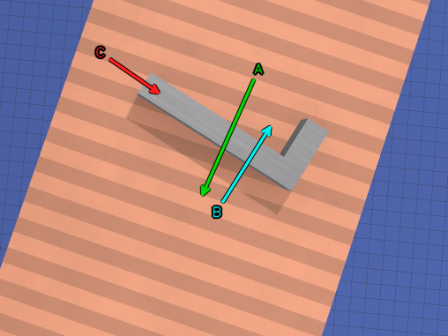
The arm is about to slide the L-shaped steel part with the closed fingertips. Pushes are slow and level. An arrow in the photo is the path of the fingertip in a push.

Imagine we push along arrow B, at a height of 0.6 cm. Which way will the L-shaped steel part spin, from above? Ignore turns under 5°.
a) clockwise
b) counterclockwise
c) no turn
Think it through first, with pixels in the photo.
The push goes from (222, 201) to (269, 127).
In the photo, it goes mostly up.
The center of mass is at (236, 134).
The push's line passes right of the center of mass.
Pushing up, right of the center of mass, turns it counterclockwise.
Answer: b
